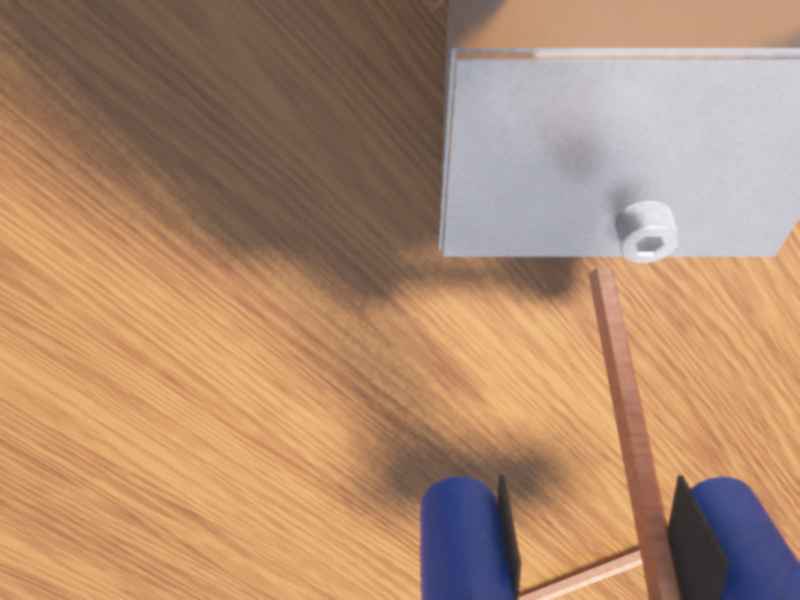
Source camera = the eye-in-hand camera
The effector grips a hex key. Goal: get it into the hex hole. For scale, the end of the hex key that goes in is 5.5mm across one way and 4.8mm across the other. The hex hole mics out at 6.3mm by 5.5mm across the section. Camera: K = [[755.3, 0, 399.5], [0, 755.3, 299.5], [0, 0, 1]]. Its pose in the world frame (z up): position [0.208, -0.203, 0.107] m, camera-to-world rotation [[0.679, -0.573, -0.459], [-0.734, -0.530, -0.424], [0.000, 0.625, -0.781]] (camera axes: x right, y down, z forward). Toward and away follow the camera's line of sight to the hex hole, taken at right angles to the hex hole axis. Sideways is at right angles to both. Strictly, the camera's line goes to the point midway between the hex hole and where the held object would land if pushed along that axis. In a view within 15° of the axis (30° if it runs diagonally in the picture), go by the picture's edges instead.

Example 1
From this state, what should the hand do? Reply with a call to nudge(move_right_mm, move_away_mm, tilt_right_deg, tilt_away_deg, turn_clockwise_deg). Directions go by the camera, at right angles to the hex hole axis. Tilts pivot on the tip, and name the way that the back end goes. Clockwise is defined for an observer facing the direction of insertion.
nudge(11.0, 5.6, 0, 0, 0)

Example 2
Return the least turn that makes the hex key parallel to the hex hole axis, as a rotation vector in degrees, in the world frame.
[0, 0, 0]

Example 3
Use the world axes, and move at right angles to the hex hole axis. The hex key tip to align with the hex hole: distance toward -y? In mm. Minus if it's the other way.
9.8

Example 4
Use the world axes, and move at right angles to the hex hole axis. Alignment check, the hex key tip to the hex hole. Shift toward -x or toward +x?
+x

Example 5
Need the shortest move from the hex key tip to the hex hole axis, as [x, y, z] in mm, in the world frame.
[7.4, -9.8, -0.3]
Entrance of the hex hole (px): (649, 246)
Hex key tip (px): (600, 273)
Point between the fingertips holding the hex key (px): (583, 529)
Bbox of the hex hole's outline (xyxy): [635, 237, 663, 254]
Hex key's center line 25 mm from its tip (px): (621, 375)
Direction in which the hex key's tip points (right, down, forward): [0.00, -0.81, 0.59]
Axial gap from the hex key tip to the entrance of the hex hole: 8.5 mm
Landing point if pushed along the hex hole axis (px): (594, 242)
